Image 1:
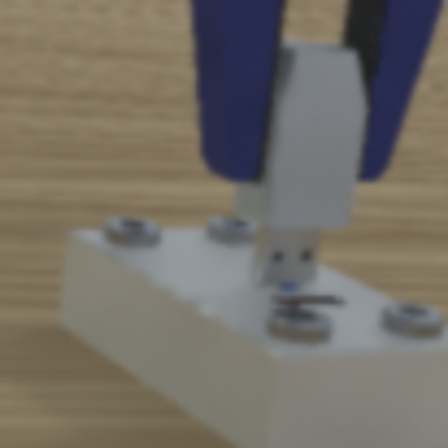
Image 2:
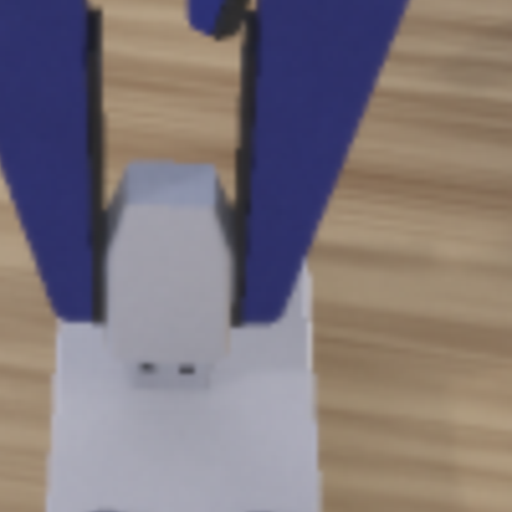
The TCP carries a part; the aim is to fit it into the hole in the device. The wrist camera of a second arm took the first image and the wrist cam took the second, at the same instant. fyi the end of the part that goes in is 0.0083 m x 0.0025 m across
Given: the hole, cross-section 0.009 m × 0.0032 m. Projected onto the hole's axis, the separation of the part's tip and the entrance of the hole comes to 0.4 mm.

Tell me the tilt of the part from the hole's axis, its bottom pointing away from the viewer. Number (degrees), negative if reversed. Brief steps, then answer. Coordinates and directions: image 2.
If it were straight, the part would be seen about 40° from end-on
It's seen about 40° from end-on
Its back end leans 40 - 40 = 0°
Answer: 0

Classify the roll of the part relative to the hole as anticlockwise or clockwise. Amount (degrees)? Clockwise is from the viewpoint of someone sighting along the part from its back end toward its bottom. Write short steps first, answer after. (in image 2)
Across its bottom, its midline runs from [124, 380] to [210, 382]
Matched to the hole, that would run from [124, 380] to [210, 382]
So it's rolled about 0°
Answer: 0 degrees

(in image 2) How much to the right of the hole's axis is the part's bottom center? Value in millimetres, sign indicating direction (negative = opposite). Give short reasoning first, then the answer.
Bottom at [167, 381], hole at [168, 338]
Gap along the axis ≈ 0.4 mm
Pushed straight in, it lands at [167, 384]
Its miss has a component of 0.9 px to the left
Scale that way ≈ 10.33 px/mm
Offset = 0.9 / 10.33 = 0.1 mm
Answer: -0.1

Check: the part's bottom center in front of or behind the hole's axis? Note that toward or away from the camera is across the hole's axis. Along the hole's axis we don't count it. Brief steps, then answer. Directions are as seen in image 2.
Image 2: bottom at [167, 381], hole at [168, 338]
Image 1: bottom at [282, 281], hole at [310, 301]
Let g be the gap along the axis, d the offset away from image 2's camera, and s the offset to the right in image 2
s ≈ -0.1 mm
In image 2 it looks -4.1 mm out along the axis: 0.67 g + 0.75 d = -4.1
In image 1 it looks 1.7 mm out along the axis: 0.97 g - 0.21 d - 0.14 s = 1.7
Solving: g = 0.5 mm, d = -5.9 mm
Answer: In front

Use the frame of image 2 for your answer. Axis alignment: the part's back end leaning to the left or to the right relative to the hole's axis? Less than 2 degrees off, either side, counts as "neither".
neither

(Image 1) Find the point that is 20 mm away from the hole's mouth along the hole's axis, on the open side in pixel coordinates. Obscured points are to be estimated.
[336, 117]

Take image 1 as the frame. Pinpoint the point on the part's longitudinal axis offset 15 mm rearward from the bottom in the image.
[300, 148]

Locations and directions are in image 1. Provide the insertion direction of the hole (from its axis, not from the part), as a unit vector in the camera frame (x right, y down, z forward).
[-0.11, 0.95, 0.29]

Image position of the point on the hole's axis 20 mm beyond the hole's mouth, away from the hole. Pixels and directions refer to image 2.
[171, 190]

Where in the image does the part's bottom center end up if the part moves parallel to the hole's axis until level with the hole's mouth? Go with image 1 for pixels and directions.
[281, 285]

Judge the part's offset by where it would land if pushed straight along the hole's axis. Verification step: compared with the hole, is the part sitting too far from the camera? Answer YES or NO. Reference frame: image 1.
YES

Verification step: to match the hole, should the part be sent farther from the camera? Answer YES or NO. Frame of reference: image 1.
NO

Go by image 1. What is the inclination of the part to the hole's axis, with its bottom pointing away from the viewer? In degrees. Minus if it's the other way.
0

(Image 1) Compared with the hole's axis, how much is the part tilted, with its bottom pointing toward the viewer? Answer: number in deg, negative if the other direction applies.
0

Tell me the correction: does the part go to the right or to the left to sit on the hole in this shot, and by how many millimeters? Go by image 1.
To the right, 3.3 millimeters

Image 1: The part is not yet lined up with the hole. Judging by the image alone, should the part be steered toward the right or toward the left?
Toward the right
